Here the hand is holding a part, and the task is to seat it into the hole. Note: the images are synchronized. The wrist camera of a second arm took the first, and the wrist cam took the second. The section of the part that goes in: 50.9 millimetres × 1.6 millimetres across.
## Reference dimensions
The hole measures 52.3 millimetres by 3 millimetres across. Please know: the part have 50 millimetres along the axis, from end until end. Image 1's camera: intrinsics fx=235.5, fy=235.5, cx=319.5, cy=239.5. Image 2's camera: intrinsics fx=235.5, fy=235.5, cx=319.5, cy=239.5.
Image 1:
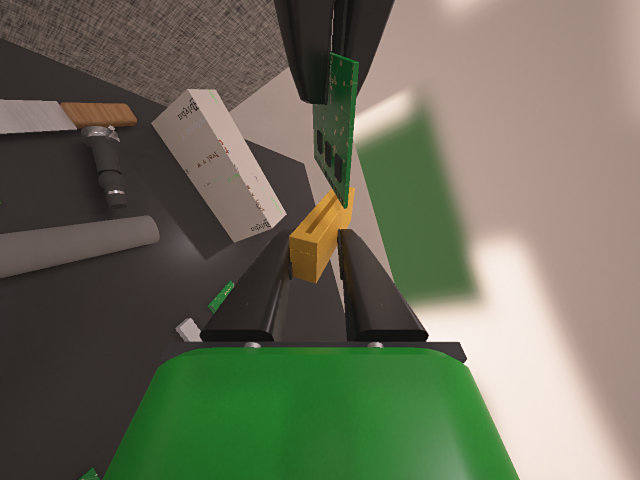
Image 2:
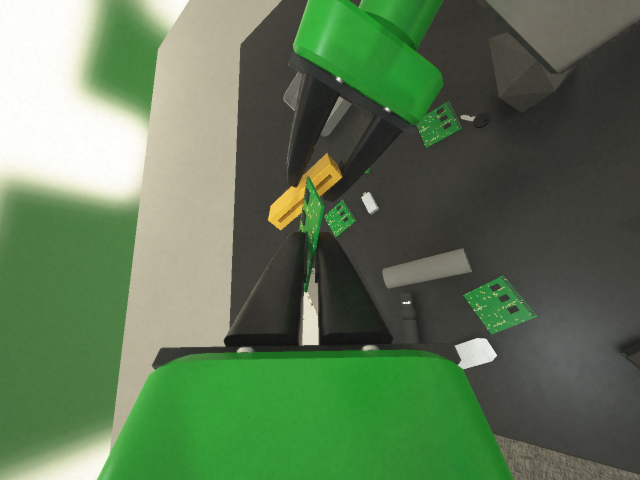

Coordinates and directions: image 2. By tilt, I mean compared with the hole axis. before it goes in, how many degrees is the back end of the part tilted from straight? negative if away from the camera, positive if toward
+6°
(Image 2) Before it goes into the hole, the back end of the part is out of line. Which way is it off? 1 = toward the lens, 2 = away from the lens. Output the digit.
1
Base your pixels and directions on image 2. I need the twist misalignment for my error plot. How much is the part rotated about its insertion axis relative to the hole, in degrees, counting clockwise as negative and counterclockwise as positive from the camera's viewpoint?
37°
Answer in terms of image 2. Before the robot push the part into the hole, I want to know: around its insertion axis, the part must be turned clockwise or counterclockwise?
Clockwise
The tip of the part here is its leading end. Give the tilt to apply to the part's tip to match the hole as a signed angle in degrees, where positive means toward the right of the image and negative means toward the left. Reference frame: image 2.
+6°
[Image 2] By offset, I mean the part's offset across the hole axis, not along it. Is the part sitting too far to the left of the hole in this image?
Yes
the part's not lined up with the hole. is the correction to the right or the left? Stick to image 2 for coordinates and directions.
to the right
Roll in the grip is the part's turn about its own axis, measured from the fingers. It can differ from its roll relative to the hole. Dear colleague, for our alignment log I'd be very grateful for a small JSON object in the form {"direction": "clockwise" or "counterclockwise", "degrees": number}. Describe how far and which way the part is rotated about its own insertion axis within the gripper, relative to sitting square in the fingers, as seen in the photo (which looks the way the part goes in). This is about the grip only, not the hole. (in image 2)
{"direction": "clockwise", "degrees": 10}
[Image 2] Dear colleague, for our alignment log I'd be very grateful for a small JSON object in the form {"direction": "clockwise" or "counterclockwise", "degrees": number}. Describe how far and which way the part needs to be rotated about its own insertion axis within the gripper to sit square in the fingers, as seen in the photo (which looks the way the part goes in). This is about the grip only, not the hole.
{"direction": "counterclockwise", "degrees": 10}
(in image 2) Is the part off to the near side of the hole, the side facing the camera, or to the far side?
far
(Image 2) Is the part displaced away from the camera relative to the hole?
Yes
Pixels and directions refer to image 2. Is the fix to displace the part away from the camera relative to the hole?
No
